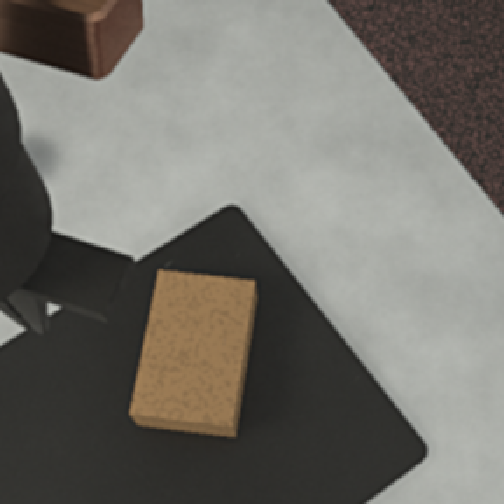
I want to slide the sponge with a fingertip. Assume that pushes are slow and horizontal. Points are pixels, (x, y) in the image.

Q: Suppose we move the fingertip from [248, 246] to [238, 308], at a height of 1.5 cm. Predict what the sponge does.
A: It slides, and turns clockwise by about 10° (seen from above).
